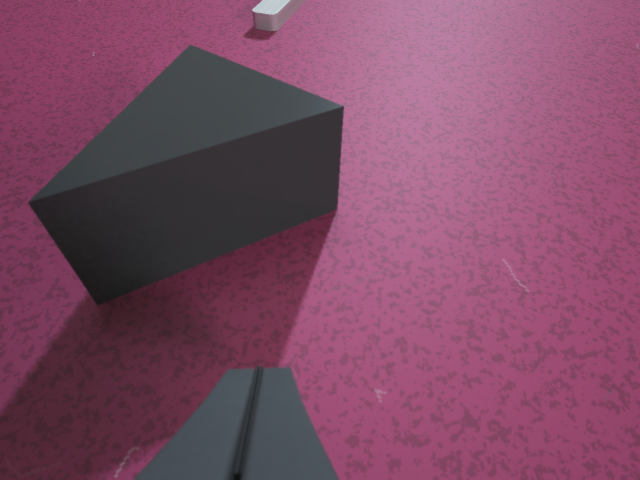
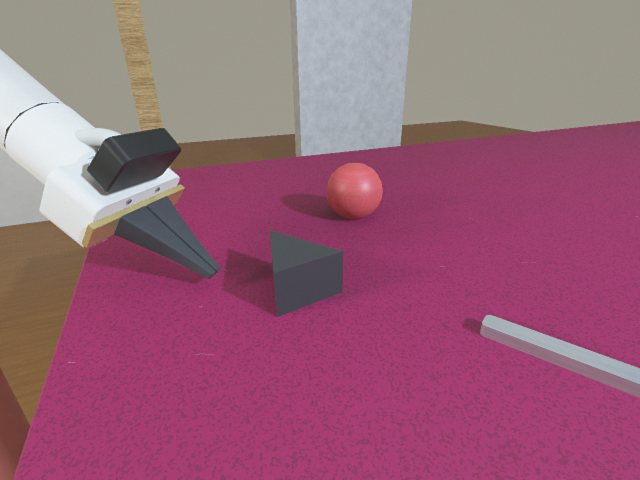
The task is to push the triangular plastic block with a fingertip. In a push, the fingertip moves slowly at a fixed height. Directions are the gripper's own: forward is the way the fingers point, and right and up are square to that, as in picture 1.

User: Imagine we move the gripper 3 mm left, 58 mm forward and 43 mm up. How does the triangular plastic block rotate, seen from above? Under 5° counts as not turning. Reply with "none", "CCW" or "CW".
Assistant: CCW

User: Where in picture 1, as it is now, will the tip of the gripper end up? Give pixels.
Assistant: (260, 173)

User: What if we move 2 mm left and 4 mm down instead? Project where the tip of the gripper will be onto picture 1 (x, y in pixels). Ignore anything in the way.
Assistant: (251, 399)
